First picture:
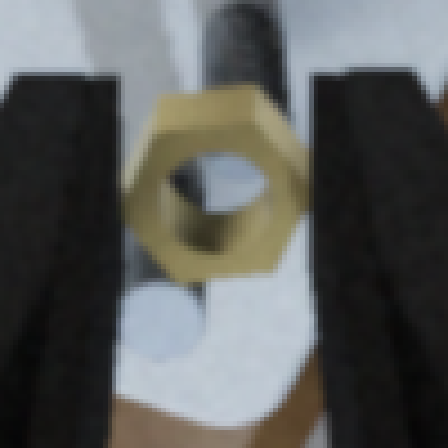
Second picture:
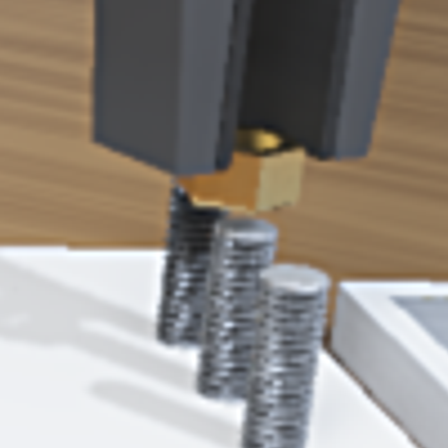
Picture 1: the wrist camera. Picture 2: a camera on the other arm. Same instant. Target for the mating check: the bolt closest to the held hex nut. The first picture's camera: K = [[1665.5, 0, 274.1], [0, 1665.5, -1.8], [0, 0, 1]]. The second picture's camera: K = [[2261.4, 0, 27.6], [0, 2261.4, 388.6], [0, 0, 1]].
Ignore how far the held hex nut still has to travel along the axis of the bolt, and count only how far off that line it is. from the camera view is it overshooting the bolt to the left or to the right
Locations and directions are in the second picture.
to the left
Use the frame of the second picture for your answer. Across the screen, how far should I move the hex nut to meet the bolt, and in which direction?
1 mm to the right
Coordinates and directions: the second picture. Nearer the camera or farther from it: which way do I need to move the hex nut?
Farther from it.
